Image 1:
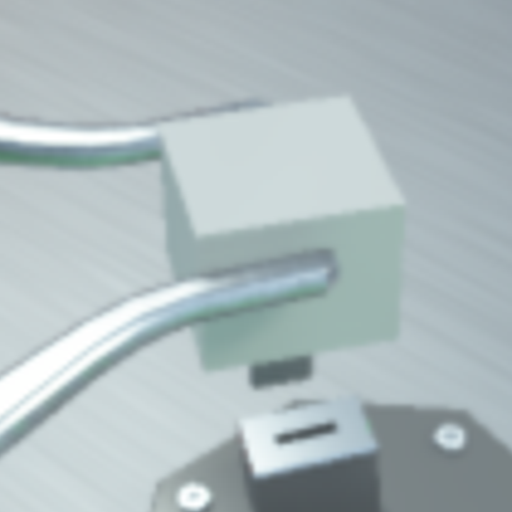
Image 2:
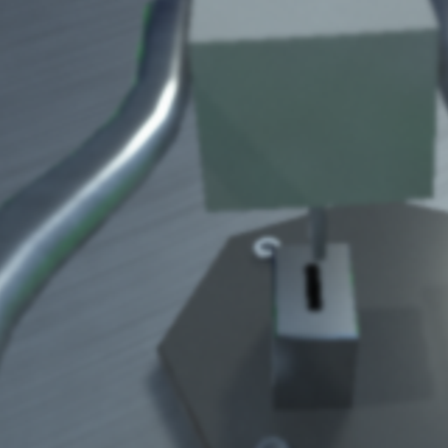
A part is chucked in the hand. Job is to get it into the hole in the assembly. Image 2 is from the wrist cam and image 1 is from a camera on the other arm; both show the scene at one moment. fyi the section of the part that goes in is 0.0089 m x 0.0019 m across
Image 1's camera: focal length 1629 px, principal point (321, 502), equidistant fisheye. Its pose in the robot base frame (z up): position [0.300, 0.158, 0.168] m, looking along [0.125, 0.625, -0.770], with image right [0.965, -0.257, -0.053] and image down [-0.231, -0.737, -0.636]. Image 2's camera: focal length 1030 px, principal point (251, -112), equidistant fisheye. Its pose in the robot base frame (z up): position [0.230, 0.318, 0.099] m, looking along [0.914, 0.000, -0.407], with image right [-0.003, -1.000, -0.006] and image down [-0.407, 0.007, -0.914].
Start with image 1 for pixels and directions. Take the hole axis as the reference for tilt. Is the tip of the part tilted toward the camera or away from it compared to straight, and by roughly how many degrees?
Toward the camera, 4°
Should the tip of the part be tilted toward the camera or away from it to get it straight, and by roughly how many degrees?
Away from the camera, 4°
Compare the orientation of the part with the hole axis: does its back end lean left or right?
right
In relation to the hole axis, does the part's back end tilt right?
yes
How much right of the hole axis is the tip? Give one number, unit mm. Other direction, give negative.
-2.8
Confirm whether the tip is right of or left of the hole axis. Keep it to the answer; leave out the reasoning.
left
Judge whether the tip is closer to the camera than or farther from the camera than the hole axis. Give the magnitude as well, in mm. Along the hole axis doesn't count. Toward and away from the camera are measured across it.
closer, 0.5 mm
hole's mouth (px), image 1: (306, 433)
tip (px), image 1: (280, 380)
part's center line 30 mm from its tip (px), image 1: (277, 201)
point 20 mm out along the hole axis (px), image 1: (297, 332)
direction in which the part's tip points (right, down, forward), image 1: [0.00, 0.69, 0.72]
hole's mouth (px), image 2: (313, 287)
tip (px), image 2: (317, 239)
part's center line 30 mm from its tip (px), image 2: (309, 30)
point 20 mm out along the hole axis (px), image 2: (318, 175)
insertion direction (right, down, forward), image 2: [0.01, 0.91, 0.41]
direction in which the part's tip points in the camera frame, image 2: [0.06, 0.94, 0.34]
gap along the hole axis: 11.8 mm
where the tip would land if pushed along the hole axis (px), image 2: (314, 302)
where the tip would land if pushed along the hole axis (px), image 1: (286, 438)
